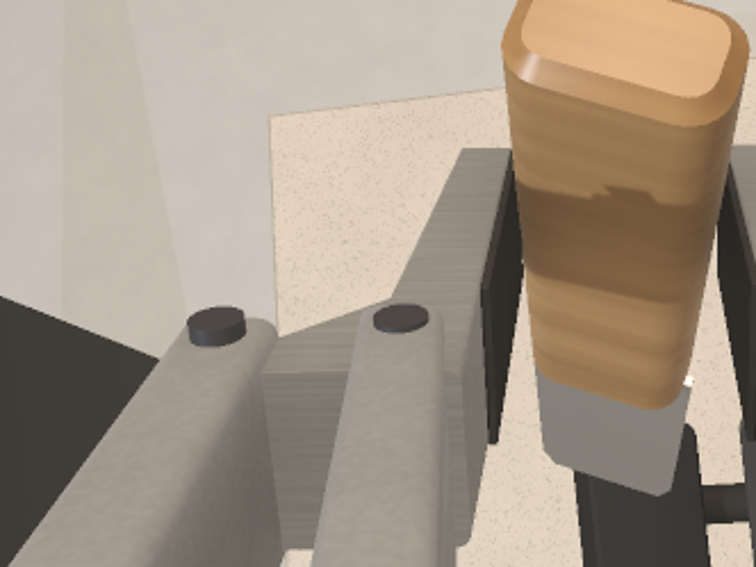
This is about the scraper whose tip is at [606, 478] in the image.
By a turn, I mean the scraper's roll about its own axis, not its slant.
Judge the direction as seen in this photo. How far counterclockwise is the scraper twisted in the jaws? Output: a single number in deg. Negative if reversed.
-18.5
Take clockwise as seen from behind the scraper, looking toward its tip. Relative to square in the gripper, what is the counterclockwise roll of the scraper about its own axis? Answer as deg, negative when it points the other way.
-18.5
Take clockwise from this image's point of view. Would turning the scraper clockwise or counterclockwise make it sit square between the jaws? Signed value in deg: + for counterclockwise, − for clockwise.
18.5
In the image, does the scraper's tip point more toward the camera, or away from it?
away
